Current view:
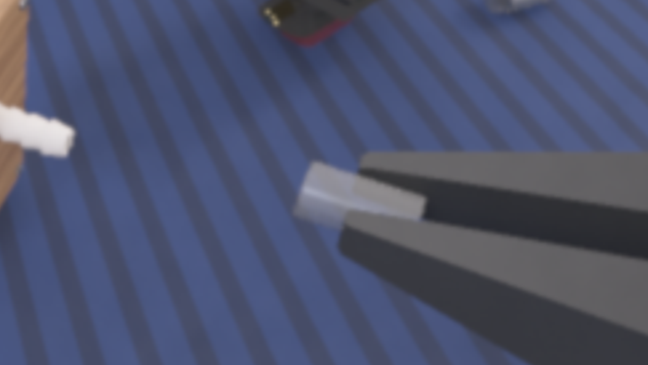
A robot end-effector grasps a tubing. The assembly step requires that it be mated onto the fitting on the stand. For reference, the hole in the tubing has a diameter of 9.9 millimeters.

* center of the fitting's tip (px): (67, 143)
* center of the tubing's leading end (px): (302, 188)
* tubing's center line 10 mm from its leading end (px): (344, 202)
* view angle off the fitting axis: 77 degrees
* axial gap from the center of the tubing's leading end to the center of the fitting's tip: 59 mm
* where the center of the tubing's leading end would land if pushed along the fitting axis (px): (79, 118)
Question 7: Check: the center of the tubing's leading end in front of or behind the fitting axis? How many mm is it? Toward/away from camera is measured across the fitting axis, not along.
Hard to tell from this view: somewhere between 6 mm in front and 8 mm behind. A closer look or another angle would help.
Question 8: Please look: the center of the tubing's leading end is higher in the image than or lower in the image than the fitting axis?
higher
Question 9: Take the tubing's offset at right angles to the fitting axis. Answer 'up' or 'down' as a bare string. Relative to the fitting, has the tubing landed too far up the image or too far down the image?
up
